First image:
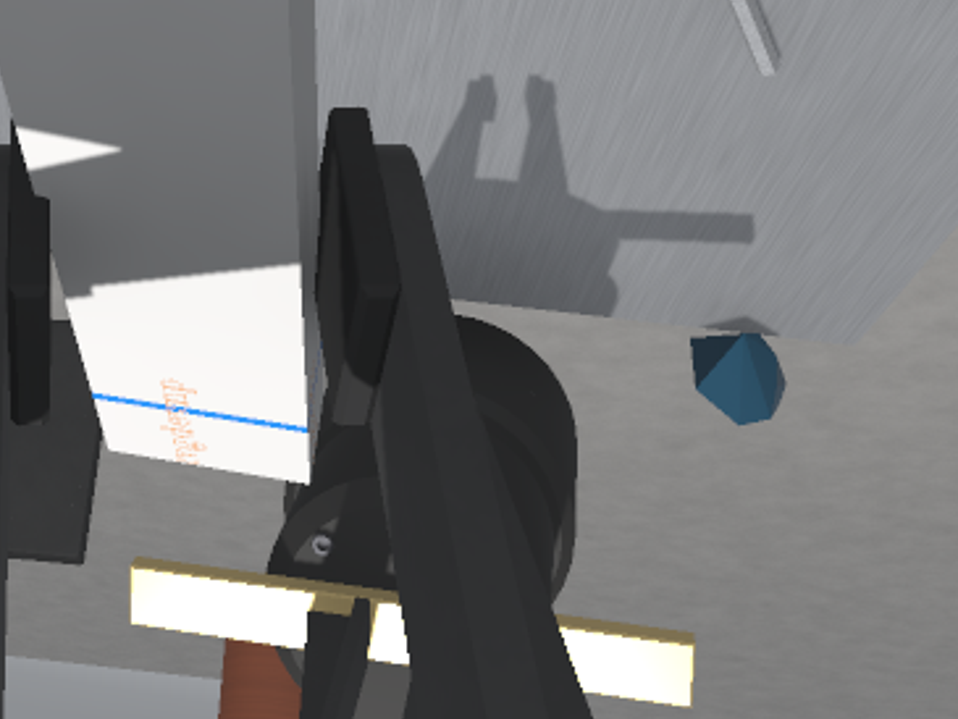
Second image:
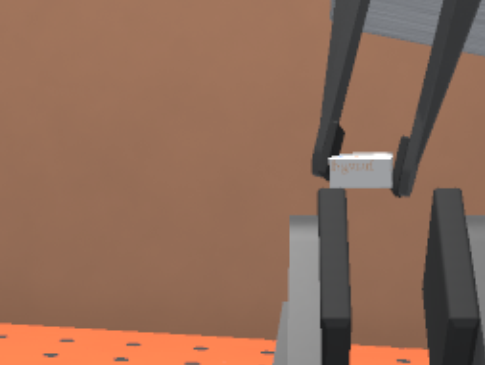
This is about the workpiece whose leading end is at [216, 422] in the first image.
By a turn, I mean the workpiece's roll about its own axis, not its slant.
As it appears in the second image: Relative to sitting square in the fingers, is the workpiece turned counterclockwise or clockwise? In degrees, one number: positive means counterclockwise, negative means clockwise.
13
